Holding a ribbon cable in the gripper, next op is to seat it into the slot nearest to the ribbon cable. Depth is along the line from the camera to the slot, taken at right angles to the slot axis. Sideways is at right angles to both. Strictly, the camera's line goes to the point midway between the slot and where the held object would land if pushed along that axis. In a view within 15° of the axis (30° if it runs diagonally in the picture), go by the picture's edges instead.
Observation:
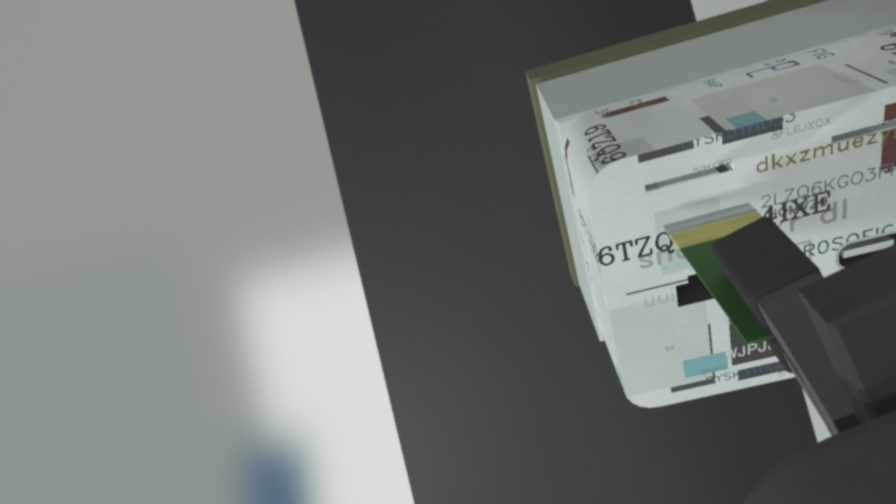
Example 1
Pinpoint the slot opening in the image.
(688, 177)
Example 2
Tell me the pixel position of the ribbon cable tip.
(705, 215)
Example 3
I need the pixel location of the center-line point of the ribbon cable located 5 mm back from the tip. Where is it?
(714, 226)
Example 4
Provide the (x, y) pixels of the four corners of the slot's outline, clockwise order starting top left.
(645, 185), (732, 163), (732, 169), (646, 191)
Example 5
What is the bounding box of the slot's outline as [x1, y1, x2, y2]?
[645, 163, 732, 191]
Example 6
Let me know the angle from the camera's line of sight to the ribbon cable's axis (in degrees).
37
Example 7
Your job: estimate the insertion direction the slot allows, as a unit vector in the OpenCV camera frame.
[-0.02, -0.51, 0.86]
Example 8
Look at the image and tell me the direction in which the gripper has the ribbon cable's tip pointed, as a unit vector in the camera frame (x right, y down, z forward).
[-0.06, -0.52, 0.85]
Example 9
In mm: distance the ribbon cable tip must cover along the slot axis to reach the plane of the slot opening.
9.3 mm
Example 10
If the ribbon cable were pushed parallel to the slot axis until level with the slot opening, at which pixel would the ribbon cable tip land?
(690, 197)
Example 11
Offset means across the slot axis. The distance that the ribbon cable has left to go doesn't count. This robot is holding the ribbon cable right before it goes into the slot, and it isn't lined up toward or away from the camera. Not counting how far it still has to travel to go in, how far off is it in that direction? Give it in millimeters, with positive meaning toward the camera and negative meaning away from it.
-4.7 mm
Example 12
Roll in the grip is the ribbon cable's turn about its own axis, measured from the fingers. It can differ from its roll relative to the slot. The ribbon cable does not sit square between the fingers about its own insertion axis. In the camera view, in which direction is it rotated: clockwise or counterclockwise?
Clockwise
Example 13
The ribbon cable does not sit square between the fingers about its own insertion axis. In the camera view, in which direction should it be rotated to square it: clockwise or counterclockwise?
Counterclockwise
